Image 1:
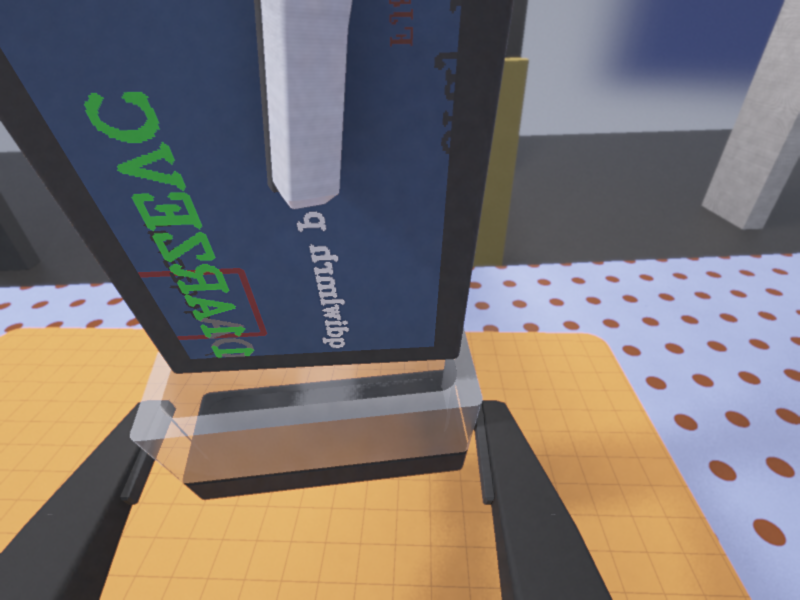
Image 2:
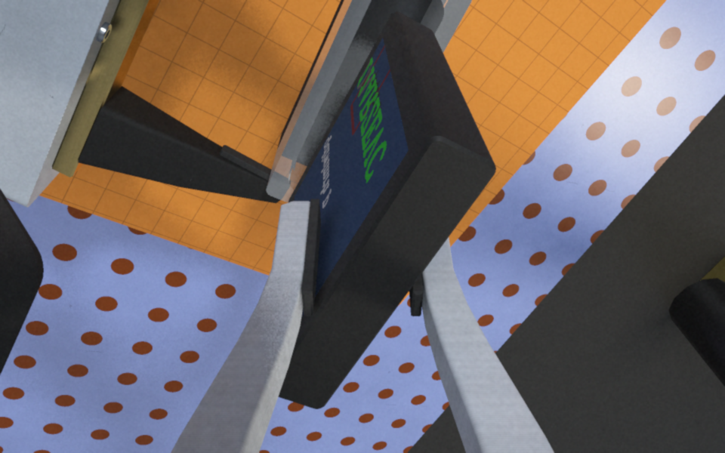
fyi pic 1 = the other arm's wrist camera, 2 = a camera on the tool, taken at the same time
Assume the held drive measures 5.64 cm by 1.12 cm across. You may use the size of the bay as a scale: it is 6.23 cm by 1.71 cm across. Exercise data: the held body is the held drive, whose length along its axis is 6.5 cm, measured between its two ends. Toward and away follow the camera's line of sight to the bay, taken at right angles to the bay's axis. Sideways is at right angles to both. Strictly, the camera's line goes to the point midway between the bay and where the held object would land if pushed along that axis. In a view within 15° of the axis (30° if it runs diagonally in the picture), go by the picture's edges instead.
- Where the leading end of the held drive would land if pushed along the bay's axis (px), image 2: (356, 111)
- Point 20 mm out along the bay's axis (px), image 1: (296, 309)
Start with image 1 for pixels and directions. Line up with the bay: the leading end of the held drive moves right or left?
Left
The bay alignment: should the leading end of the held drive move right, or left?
Left
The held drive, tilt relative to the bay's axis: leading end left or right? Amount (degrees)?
Left, 1 degree
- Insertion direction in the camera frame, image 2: [0.00, -0.53, 0.85]
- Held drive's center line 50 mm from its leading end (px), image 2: (364, 239)
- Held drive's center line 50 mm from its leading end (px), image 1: (259, 86)
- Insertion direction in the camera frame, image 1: [0.00, 0.67, 0.74]
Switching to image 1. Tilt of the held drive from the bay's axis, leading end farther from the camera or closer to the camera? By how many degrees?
Closer, 3 degrees
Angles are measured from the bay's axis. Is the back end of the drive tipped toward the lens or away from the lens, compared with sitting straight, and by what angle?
Away from the lens, 3°
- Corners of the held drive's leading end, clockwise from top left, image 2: (394, 11), (433, 33), (323, 217), (289, 202)
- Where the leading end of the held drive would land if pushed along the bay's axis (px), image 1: (325, 367)
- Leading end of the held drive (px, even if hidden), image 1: (320, 345)
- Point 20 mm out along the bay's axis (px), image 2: (360, 134)
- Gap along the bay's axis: 8.3 mm
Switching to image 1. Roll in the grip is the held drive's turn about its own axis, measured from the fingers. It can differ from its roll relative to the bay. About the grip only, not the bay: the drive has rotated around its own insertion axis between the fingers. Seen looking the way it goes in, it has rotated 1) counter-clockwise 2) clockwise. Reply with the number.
2
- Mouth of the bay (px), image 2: (360, 102)
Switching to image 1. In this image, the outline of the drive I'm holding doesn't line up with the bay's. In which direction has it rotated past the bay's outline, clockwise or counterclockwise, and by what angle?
Clockwise, 3°.
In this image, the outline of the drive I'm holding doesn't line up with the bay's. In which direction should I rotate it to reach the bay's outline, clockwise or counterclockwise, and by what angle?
Counterclockwise, 3°.
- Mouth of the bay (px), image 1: (313, 368)
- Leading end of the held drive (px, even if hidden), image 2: (356, 124)
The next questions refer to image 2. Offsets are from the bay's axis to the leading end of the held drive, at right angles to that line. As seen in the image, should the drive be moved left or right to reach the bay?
Right
